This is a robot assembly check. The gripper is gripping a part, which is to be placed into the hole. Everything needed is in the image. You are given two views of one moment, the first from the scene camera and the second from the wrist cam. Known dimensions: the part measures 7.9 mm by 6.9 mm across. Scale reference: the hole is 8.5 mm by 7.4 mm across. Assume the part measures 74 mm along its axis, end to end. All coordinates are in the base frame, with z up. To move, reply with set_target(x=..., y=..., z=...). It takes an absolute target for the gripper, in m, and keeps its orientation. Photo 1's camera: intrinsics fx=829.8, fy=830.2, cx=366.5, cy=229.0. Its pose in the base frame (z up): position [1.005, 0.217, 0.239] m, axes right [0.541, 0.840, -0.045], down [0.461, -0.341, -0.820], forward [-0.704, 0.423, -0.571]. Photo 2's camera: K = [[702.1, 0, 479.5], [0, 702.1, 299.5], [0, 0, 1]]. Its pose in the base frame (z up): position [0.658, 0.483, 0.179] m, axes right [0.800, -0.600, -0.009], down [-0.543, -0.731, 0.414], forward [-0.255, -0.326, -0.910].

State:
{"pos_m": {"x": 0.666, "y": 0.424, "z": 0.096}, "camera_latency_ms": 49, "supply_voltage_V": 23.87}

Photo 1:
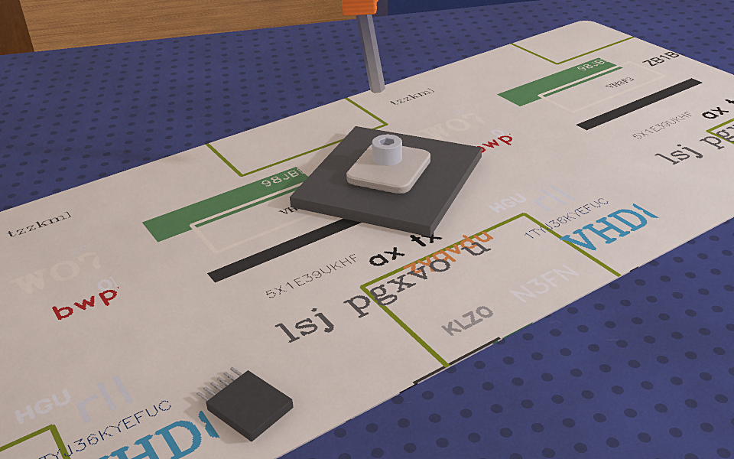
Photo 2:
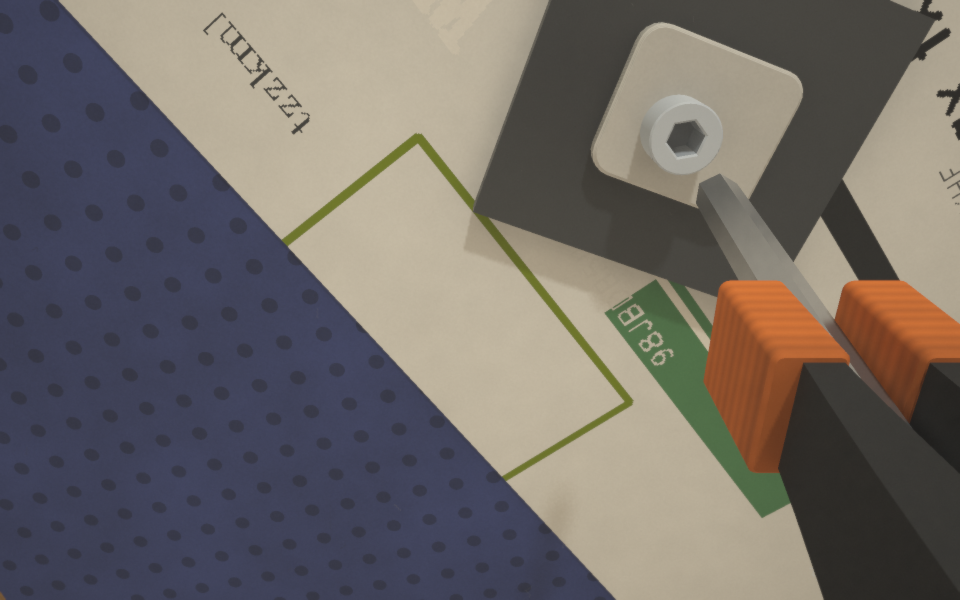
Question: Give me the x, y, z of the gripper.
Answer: {"x": 0.666, "y": 0.424, "z": 0.096}
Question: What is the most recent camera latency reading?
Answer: 49 ms
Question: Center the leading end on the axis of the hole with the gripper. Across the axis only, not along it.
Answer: set_target(x=0.670, y=0.426, z=0.096)
